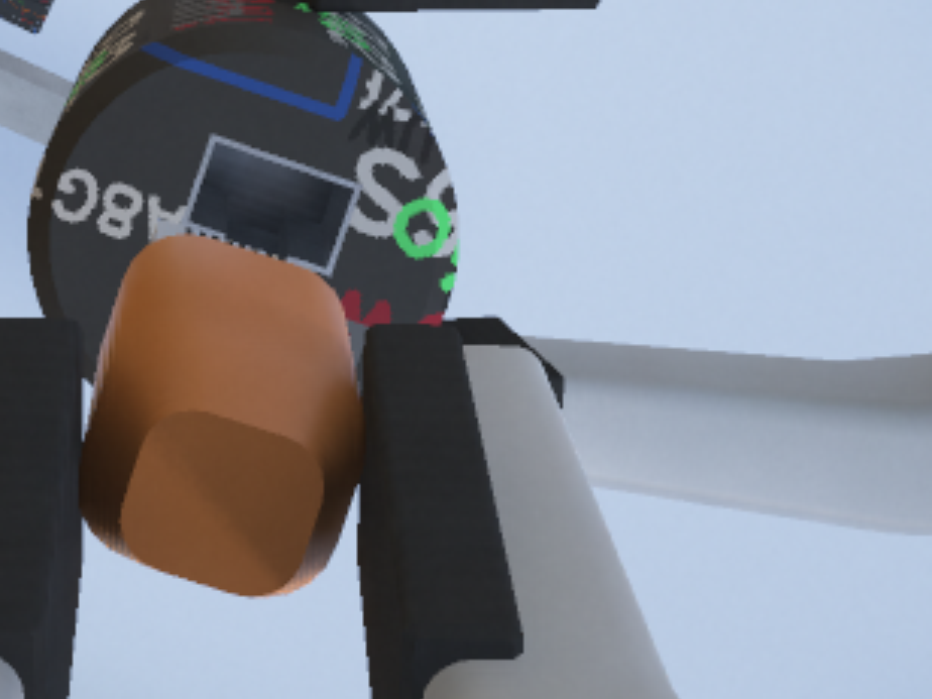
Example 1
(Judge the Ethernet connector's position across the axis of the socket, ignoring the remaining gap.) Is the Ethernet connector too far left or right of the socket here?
left
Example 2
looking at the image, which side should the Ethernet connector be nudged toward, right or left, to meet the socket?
right
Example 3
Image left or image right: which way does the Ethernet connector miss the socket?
Image left
